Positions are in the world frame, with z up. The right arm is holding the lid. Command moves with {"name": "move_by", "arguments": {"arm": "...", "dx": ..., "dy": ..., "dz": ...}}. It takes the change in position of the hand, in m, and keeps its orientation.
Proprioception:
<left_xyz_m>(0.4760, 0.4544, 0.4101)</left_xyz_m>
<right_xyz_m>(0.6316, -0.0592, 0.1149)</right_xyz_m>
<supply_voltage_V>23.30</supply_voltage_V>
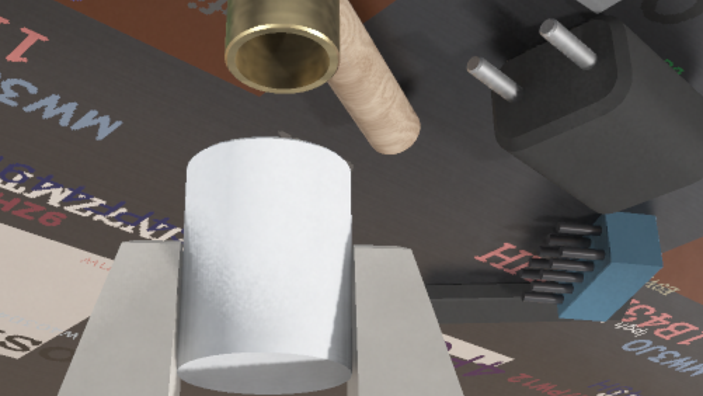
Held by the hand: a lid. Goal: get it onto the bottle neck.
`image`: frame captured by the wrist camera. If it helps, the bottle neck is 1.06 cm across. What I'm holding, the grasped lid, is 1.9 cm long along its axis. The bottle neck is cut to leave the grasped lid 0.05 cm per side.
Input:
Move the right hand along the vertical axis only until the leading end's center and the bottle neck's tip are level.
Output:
{"name": "move_by", "arguments": {"arm": "right", "dx": 0.0000, "dy": 0.0000, "dz": -0.0085}}

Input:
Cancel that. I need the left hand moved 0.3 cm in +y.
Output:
{"name": "move_by", "arguments": {"arm": "left", "dx": 0.0000, "dy": 0.0030, "dz": 0.0000}}
